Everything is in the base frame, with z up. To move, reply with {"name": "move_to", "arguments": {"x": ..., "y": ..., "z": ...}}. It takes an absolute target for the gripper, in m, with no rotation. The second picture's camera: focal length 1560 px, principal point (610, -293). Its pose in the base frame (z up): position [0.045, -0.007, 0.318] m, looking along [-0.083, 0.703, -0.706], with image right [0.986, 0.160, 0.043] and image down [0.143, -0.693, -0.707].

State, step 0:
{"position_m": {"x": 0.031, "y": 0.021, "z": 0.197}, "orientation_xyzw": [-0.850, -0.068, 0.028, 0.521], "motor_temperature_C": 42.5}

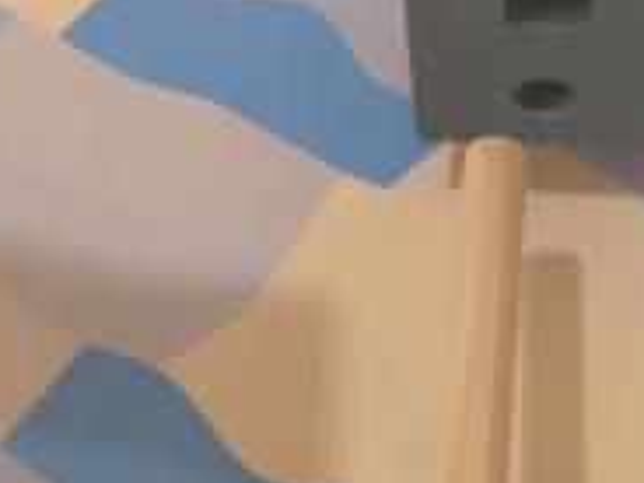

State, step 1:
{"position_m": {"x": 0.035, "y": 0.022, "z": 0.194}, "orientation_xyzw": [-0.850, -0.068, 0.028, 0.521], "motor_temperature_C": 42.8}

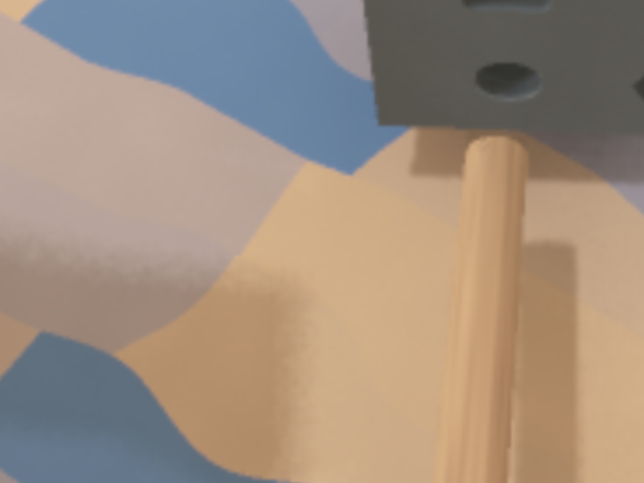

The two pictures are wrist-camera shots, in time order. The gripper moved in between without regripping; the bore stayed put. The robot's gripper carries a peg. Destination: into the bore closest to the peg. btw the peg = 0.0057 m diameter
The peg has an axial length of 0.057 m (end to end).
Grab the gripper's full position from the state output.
{"x": 0.035, "y": 0.022, "z": 0.194}
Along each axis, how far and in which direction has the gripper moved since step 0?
{"x": 0.004, "y": 0.001, "z": -0.003}
